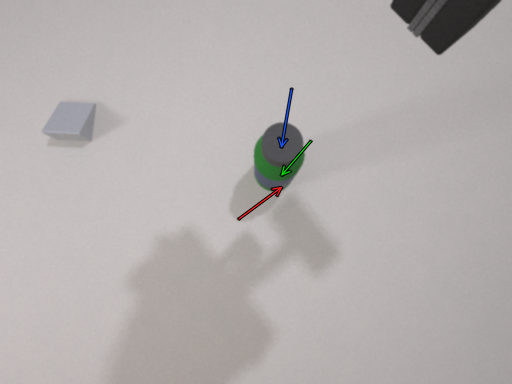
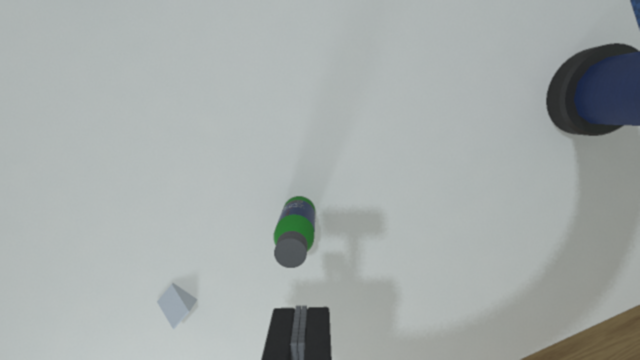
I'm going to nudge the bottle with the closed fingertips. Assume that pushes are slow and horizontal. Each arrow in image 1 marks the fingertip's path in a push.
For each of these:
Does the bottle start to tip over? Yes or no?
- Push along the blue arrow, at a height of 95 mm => Yes
